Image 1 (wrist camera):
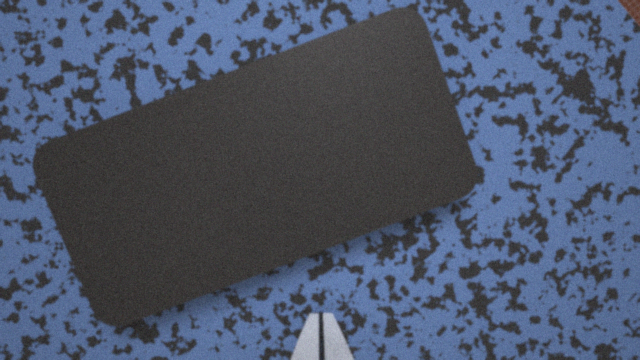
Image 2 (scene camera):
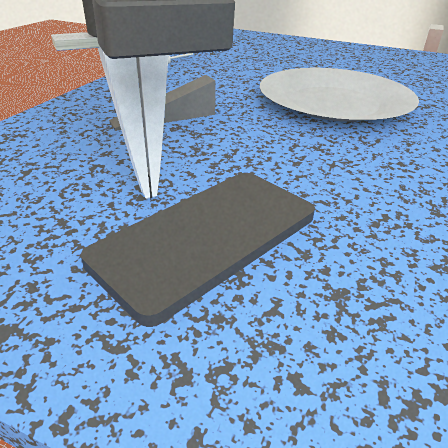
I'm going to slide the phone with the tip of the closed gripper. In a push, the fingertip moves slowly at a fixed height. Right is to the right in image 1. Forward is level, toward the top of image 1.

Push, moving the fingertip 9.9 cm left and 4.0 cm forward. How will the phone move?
It slides, and turns clockwise by about 25° (seen from above).
